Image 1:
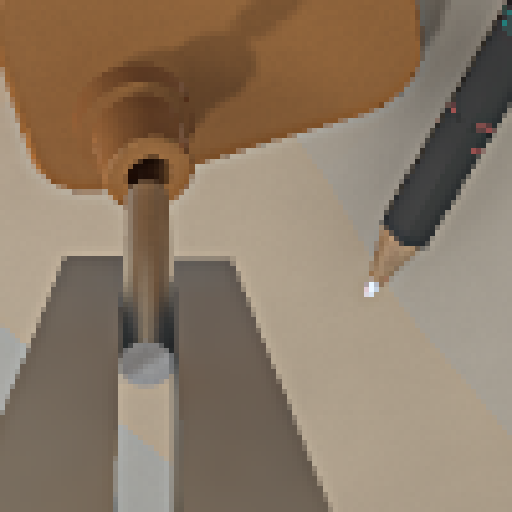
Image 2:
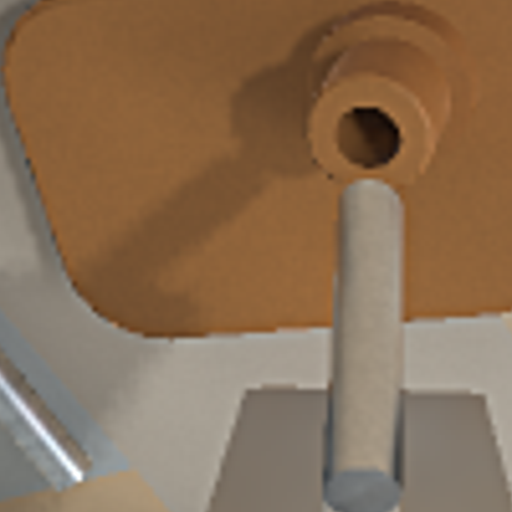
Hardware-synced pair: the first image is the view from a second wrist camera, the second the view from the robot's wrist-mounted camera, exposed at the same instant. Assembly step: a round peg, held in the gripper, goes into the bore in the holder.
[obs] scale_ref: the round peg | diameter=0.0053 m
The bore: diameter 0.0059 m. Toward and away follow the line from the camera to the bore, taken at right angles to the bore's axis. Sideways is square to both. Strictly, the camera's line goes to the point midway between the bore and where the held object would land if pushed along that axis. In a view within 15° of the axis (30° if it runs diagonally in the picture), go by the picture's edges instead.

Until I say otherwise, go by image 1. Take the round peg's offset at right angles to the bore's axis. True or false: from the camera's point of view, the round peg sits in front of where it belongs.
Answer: True
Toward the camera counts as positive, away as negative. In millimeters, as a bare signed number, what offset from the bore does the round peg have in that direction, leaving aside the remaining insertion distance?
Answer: 2.9
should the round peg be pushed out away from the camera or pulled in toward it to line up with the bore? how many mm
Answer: pushed out away from the camera, 2.9 mm
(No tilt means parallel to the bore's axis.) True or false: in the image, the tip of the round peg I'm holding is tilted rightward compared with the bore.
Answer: True
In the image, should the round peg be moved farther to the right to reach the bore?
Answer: Yes
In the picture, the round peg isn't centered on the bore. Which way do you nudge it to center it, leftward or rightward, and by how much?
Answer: Rightward, 1.1 mm
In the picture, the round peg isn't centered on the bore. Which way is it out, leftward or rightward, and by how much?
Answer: Leftward, 1.1 mm
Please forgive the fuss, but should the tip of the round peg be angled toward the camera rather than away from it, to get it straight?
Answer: Yes
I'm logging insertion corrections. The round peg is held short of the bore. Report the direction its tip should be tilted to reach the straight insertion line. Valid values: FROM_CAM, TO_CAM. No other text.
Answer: TO_CAM
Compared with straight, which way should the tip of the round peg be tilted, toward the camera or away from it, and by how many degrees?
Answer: Toward the camera, 13.0°
